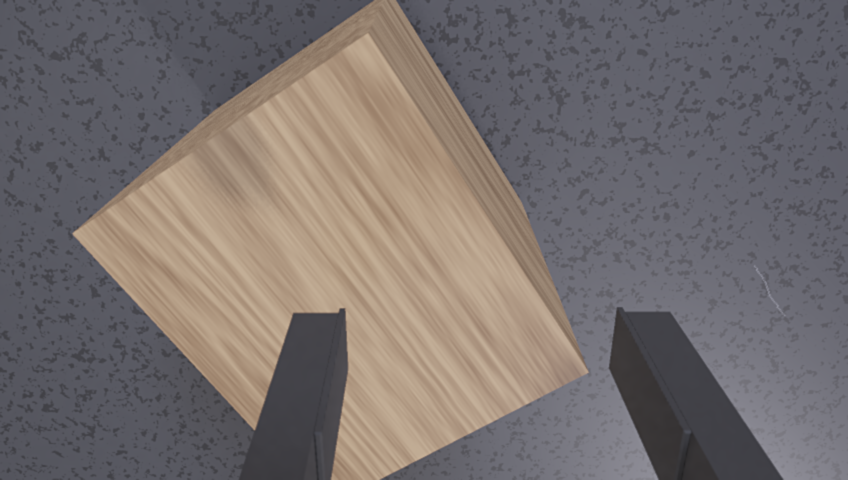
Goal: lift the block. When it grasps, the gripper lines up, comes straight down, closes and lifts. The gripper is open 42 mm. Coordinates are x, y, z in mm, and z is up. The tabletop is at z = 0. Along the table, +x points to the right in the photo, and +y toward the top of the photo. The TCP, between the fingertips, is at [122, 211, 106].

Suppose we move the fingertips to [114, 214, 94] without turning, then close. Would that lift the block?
No
